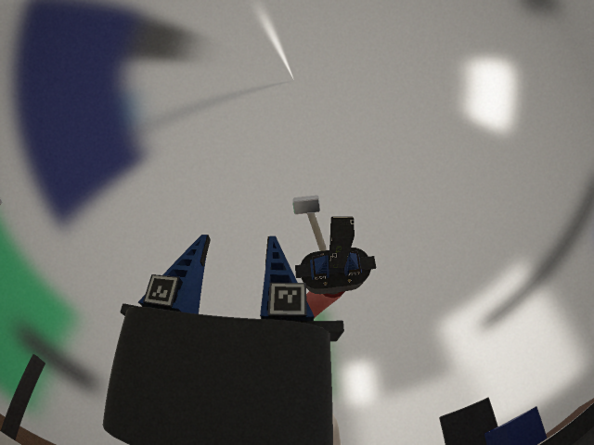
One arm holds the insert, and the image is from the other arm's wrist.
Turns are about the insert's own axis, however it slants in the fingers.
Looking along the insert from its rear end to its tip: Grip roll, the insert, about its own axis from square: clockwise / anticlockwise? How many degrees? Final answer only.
8 deg anticlockwise

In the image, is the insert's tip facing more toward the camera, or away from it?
toward

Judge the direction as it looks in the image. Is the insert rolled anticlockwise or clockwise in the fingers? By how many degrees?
8 deg clockwise
